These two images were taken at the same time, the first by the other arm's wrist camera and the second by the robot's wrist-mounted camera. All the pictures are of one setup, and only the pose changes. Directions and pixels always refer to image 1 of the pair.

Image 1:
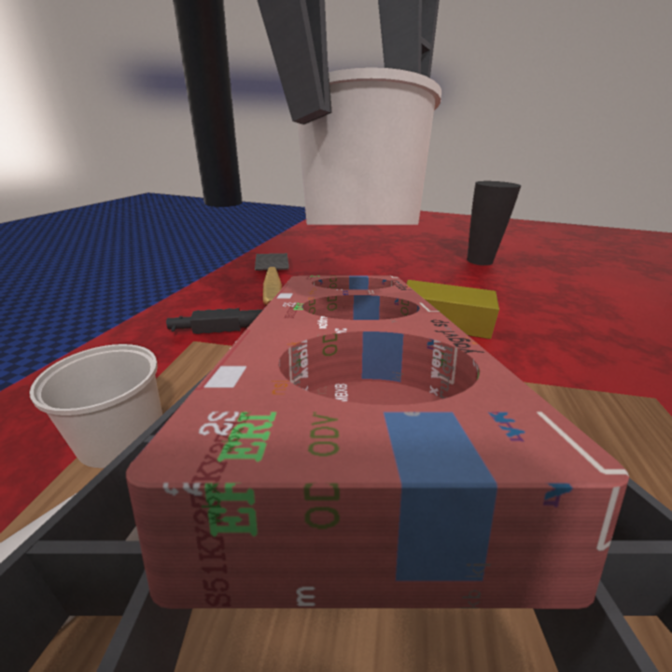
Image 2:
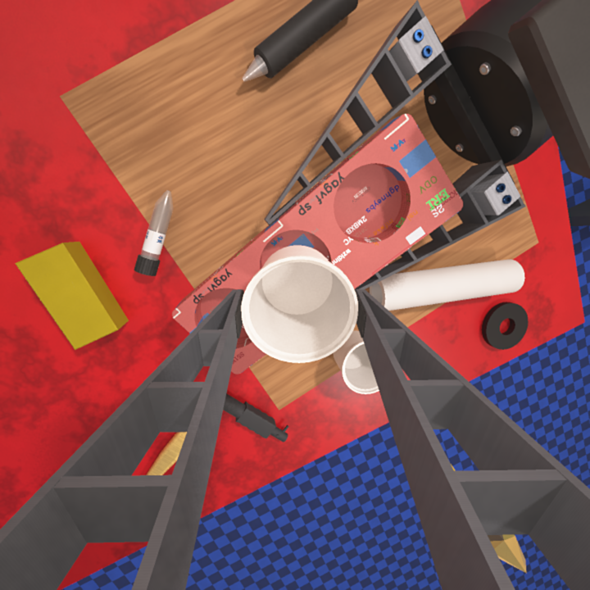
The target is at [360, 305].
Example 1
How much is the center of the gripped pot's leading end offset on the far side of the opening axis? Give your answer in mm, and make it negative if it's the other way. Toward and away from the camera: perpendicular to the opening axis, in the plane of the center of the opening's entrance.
0.0

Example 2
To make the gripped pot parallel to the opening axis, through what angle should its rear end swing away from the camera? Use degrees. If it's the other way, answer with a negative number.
0

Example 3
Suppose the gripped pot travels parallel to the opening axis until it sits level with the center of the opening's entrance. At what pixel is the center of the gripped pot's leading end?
[360, 305]

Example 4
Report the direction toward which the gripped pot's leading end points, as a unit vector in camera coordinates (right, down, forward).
[0.00, 0.96, 0.29]

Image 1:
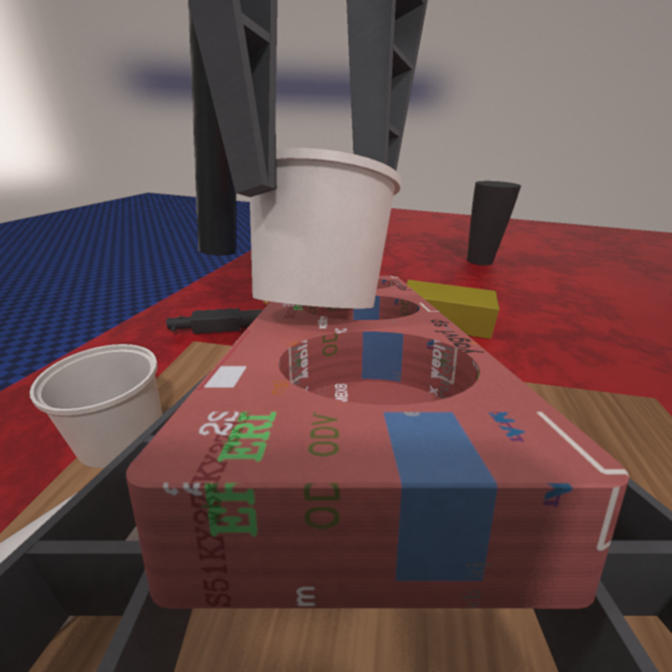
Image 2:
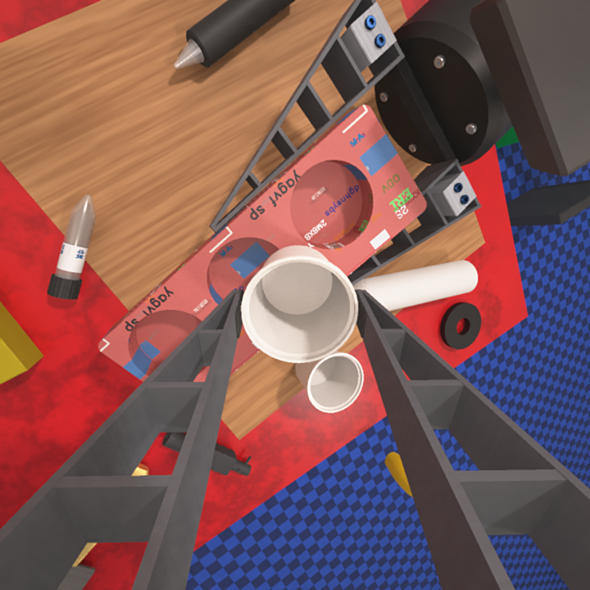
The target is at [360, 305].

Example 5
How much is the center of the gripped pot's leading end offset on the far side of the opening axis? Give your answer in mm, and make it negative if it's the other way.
-15.4

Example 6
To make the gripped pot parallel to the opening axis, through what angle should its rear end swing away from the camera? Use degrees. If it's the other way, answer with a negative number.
-8

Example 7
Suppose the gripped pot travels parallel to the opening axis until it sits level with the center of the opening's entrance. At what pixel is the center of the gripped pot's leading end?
[314, 317]

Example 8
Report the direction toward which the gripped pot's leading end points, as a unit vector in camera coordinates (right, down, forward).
[-0.09, 0.98, 0.16]

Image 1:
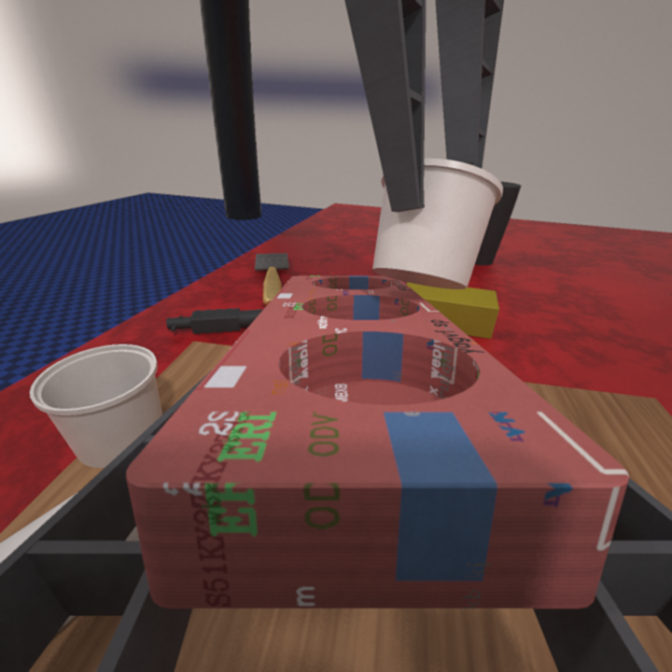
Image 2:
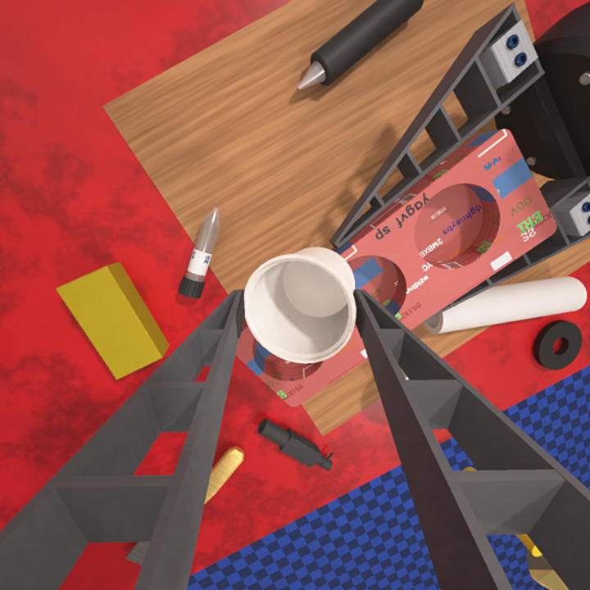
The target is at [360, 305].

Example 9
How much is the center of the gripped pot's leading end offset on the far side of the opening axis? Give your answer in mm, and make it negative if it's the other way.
17.6

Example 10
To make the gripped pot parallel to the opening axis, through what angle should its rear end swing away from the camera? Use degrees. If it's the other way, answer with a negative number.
-15

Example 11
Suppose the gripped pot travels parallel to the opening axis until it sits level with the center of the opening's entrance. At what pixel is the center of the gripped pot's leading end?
[417, 297]

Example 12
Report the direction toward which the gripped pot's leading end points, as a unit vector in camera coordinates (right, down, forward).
[-0.21, 0.97, 0.07]

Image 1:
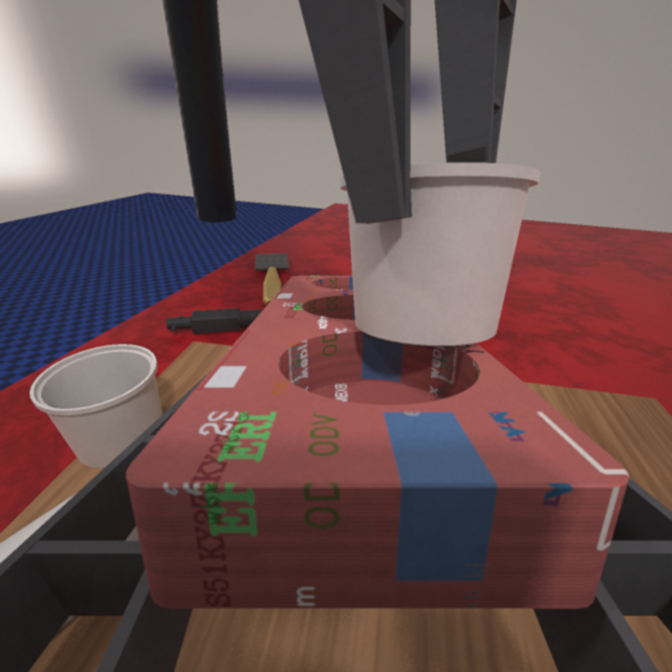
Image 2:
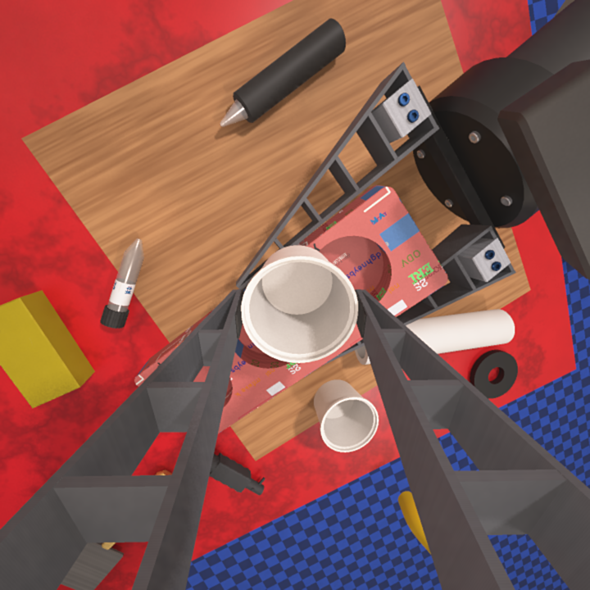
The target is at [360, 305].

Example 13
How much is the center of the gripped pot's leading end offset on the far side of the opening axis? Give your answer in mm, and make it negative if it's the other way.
-26.4

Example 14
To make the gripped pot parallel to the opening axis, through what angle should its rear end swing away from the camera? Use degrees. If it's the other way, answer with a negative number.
0

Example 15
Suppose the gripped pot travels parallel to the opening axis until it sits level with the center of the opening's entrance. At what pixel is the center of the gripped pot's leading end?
[422, 330]

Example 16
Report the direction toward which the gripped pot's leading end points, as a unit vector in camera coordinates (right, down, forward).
[0.00, 0.96, 0.29]

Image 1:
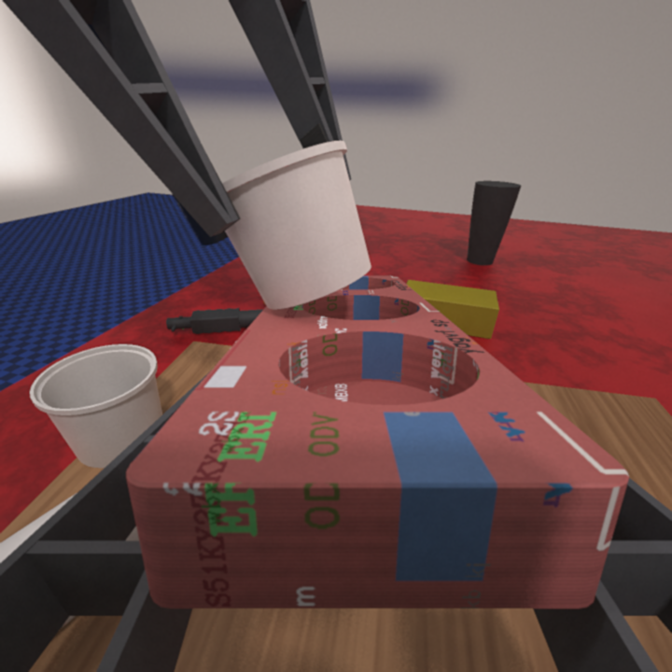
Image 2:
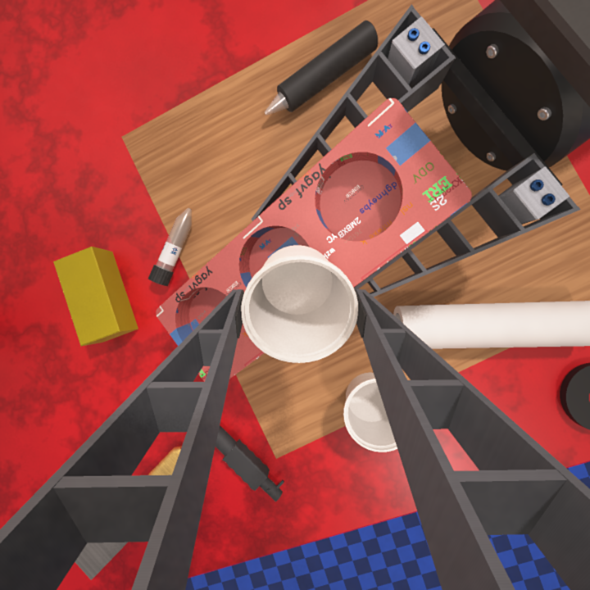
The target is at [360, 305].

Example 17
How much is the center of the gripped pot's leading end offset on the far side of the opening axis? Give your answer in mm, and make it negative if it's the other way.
-5.9

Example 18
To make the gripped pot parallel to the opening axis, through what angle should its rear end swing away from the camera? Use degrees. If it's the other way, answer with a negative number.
4

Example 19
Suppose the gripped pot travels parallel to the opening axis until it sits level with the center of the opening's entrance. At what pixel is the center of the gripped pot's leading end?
[318, 309]

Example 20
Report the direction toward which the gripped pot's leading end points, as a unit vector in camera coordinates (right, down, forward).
[0.35, 0.88, 0.33]

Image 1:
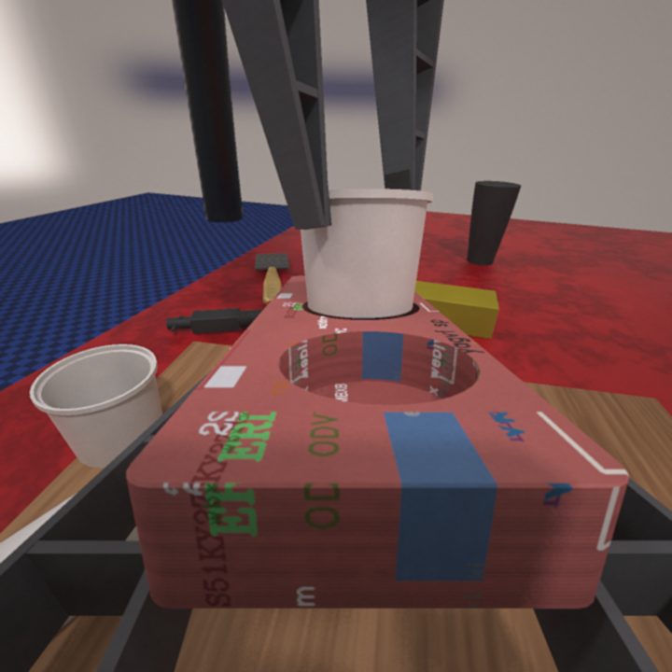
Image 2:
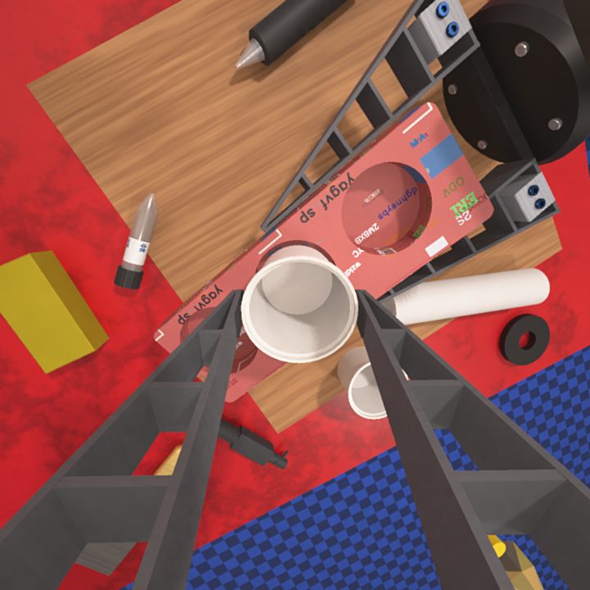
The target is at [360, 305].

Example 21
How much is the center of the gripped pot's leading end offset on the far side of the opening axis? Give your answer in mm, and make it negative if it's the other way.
-0.1

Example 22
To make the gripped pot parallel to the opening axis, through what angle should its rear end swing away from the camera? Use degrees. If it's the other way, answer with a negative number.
0

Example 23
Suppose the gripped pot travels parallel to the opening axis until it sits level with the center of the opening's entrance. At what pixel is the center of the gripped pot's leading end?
[359, 305]

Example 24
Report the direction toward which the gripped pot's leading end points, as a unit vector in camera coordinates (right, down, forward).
[0.00, 0.96, 0.30]
